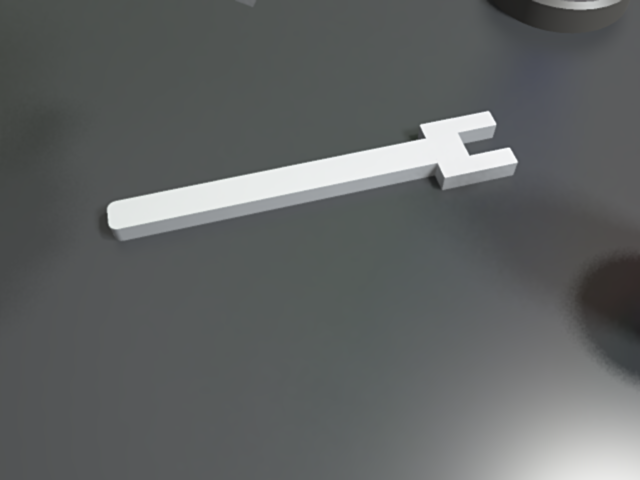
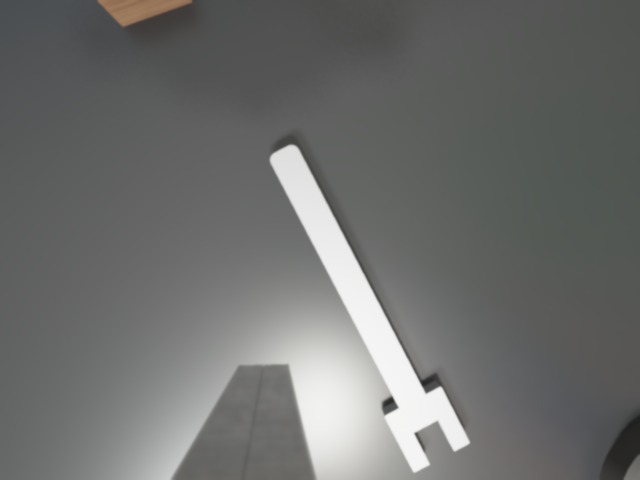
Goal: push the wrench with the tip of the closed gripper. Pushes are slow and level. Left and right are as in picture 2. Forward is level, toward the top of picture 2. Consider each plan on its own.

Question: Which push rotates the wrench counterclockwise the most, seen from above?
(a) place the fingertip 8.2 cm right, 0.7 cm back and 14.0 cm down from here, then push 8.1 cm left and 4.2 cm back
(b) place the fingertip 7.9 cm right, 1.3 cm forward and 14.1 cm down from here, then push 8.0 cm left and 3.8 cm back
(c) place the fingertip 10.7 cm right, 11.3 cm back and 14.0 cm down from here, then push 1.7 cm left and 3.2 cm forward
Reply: (b)

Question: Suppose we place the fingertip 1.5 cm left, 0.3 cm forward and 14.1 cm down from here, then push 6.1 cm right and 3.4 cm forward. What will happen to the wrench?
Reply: It slides, and turns clockwise by about 20° (seen from above).

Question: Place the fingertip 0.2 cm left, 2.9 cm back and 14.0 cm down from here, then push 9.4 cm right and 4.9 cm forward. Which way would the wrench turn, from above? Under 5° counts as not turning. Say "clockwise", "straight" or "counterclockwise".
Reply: clockwise

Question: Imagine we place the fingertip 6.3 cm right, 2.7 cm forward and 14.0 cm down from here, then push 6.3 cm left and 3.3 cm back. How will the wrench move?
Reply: It slides, and turns counterclockwise by about 30° (seen from above).

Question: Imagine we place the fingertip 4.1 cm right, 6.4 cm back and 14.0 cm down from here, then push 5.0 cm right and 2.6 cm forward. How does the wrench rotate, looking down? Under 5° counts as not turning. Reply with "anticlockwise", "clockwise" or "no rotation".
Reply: anticlockwise

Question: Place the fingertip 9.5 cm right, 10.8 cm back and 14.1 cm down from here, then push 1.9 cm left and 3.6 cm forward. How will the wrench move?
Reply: It slides along with almost no turn.

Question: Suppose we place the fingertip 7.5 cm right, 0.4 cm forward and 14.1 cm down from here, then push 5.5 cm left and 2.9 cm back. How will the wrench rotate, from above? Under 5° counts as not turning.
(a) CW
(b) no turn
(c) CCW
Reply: c

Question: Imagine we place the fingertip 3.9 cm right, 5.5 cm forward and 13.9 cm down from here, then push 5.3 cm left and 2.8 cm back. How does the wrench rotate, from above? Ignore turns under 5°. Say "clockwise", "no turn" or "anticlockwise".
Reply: anticlockwise
